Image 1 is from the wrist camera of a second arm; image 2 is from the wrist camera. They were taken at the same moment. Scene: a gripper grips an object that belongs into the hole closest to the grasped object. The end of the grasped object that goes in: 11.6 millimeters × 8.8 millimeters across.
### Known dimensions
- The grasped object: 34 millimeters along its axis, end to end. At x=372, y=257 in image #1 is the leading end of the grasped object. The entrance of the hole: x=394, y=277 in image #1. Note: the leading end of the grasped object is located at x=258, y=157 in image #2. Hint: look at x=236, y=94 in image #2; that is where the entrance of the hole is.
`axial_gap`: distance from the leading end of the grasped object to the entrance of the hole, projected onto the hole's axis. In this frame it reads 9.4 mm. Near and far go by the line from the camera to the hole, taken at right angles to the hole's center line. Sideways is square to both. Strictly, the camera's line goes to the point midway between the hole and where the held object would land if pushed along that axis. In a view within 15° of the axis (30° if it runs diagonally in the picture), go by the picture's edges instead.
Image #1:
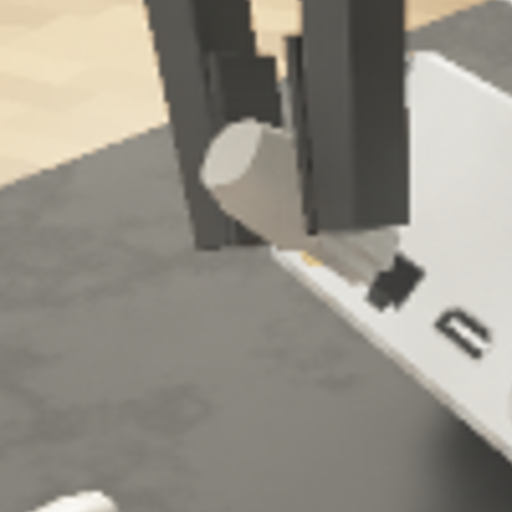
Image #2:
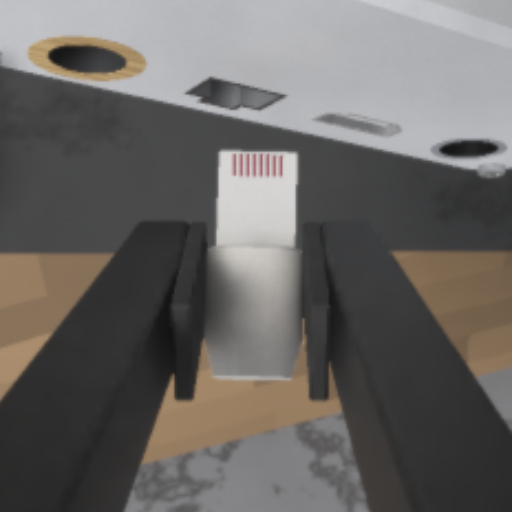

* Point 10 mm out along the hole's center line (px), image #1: x=357, y=249
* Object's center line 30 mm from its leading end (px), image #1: x=248, y=166
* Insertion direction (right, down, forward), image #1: [0.55, 0.44, 0.71]
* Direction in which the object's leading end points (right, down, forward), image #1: [0.55, 0.44, 0.71]
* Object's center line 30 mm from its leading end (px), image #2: x=253, y=351
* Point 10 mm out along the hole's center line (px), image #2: x=234, y=157
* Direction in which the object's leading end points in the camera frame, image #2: [0.03, -0.99, 0.15]
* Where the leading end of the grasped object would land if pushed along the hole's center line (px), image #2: x=260, y=98
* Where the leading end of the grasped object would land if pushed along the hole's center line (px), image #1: x=407, y=282

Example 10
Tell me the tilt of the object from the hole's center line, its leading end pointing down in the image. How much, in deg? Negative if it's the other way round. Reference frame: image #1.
0

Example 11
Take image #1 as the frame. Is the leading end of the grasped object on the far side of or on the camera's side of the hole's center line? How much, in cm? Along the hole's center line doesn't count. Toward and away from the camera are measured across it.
Camera's side, 0.40 cm

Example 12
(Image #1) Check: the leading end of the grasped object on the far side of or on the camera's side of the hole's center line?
Camera's side

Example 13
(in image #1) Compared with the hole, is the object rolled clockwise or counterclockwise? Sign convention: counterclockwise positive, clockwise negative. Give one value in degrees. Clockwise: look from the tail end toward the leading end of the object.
32

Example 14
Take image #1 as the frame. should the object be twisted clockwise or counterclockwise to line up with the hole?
clockwise
